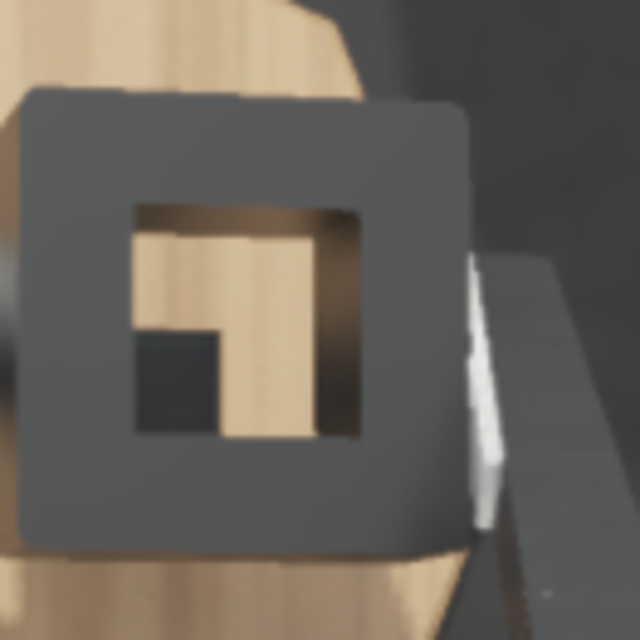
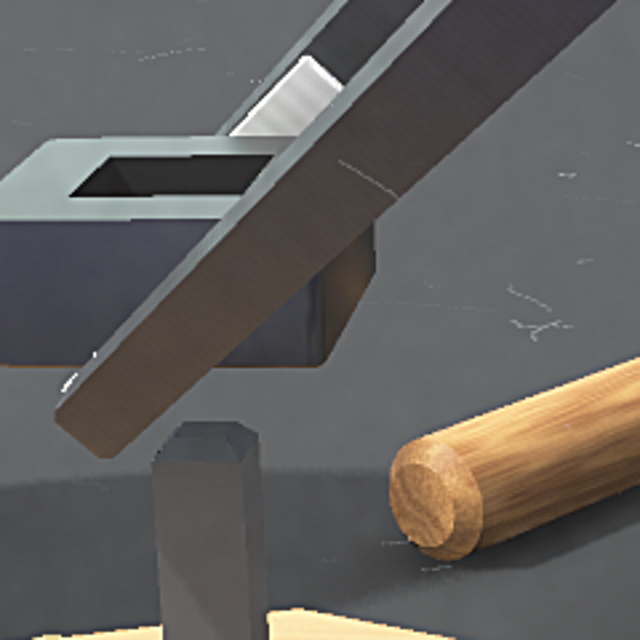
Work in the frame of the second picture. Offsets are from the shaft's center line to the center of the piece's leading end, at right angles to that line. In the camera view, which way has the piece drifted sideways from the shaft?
To the left
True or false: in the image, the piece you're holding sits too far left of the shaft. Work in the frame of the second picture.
True
